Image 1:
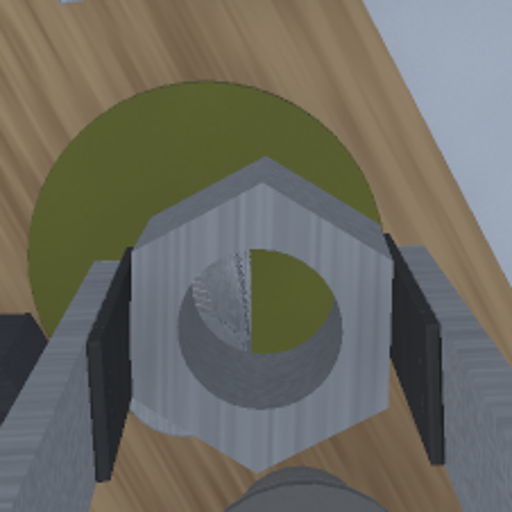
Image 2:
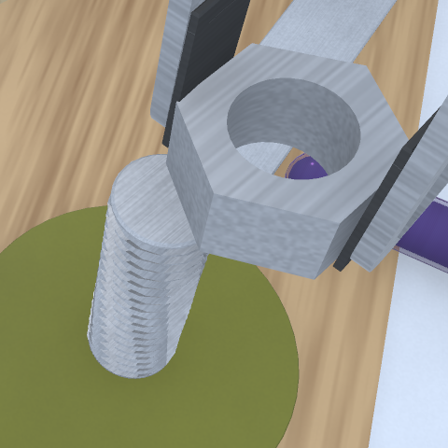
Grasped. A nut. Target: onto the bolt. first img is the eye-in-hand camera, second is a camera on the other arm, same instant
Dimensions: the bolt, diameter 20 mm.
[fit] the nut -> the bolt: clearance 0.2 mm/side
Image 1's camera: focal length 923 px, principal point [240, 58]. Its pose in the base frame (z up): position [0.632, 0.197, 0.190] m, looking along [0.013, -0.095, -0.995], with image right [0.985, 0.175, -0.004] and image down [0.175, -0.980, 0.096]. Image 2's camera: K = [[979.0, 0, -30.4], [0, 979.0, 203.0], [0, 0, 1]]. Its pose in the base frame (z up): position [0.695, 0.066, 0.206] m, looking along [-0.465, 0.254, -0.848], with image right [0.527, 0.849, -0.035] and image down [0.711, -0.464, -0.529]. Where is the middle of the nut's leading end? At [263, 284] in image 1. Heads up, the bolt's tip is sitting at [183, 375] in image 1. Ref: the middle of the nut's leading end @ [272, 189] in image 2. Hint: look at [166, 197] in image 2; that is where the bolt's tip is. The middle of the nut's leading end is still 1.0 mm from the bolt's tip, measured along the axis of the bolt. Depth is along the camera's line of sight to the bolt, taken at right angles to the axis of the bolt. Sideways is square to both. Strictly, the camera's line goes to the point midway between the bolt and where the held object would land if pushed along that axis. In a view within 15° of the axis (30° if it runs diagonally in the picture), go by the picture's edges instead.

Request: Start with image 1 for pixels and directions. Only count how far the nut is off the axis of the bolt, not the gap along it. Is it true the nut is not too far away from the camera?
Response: Yes

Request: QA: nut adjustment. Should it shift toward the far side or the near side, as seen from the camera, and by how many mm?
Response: Far side, 14.5 mm

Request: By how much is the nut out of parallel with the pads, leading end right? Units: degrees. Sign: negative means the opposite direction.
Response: 3

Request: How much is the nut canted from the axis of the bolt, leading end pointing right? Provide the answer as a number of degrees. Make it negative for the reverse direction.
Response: 3

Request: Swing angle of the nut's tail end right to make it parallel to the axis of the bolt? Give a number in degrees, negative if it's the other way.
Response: 3
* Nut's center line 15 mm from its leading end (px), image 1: [260, 324]
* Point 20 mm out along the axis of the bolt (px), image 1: [173, 446]
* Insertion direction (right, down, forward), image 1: [0.00, -0.10, 1.00]
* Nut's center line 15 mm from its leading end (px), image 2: [290, 134]
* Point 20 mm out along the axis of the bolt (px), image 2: [184, 129]
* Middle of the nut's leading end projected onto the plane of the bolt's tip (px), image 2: [271, 192]
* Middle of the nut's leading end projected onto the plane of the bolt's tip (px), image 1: [263, 282]

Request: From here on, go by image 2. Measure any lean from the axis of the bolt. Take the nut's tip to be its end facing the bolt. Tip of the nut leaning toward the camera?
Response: Yes
